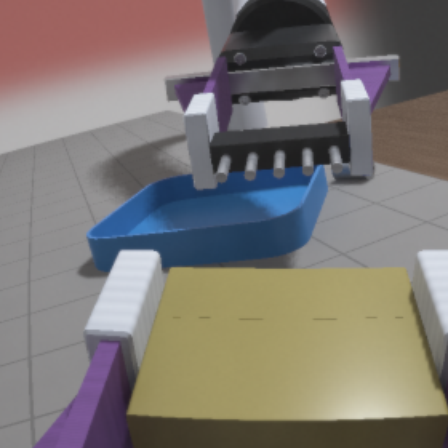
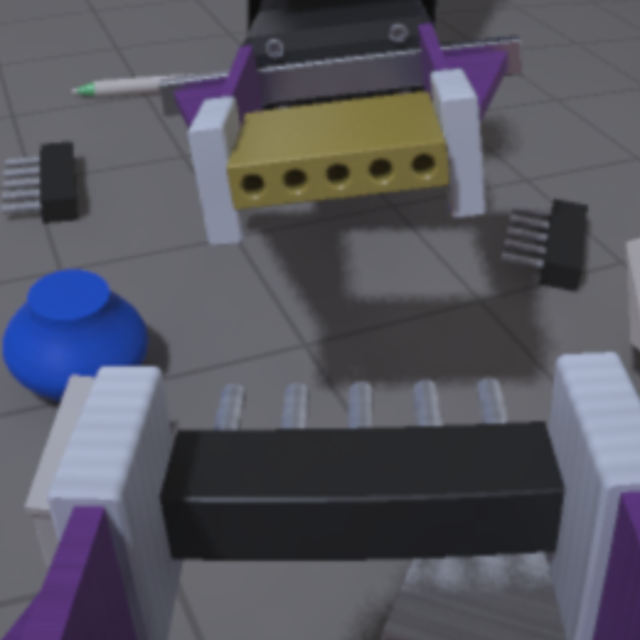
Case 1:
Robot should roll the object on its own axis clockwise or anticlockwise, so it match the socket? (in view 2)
anticlockwise

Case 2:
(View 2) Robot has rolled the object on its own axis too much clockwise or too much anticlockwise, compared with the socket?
clockwise

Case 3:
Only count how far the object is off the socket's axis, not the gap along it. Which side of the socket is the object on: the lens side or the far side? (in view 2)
the far side

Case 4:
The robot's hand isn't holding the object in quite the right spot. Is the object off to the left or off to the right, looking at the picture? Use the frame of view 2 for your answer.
It's off to the right.

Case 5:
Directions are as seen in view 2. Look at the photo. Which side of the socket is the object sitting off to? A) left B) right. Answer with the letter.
B

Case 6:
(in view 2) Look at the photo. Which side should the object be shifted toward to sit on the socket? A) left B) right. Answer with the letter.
A
